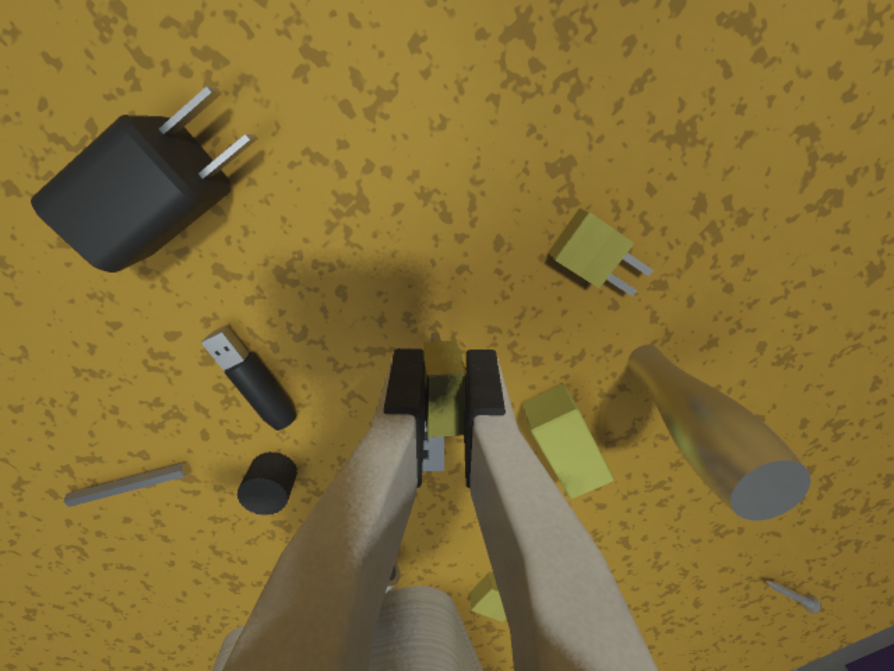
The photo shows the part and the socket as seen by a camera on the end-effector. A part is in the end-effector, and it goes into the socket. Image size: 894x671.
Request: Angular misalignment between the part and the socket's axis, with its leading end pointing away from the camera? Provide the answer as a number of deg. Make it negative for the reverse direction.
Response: 1.2

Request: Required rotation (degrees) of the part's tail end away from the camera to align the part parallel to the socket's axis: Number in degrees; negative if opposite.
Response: 1.2

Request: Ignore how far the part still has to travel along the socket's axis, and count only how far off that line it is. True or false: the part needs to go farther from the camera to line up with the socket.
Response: True

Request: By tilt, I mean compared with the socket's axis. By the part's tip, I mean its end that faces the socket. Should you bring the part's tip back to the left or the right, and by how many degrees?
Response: The right, 3.5°

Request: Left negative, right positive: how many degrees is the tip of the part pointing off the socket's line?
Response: -3.5°

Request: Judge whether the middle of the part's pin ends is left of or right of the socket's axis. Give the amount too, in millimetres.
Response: 4.6 mm right

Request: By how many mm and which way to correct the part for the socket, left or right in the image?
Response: 4.6 mm left
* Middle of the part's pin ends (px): x=434, y=348
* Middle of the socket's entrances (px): x=423, y=446
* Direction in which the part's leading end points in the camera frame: [-0.11, -0.40, 0.91]
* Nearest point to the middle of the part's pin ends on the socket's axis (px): x=423, y=463
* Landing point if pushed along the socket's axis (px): x=434, y=335
